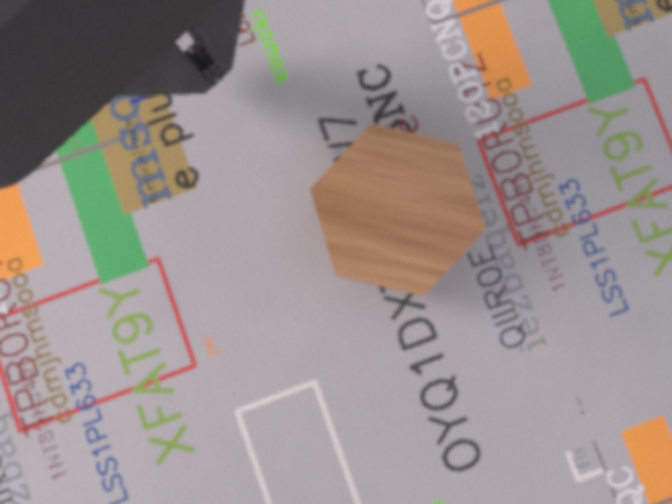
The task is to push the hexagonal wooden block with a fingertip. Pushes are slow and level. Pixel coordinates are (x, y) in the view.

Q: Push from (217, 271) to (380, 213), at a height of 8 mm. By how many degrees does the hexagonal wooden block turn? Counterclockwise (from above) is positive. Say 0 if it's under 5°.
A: 0

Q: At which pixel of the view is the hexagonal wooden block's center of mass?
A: (397, 210)

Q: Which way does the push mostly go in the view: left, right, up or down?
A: right
